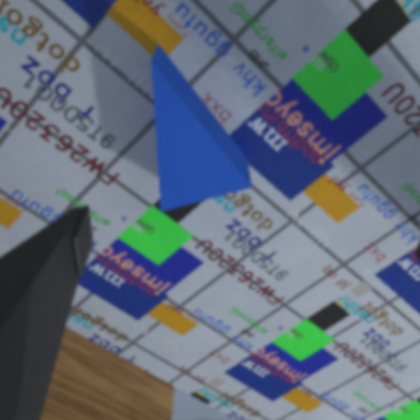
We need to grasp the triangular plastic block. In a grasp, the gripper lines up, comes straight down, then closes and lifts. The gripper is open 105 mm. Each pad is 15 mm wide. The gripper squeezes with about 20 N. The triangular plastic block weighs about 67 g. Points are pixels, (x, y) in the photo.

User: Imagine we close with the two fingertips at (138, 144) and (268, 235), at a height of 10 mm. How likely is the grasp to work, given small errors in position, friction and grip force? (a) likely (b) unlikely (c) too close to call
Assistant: c
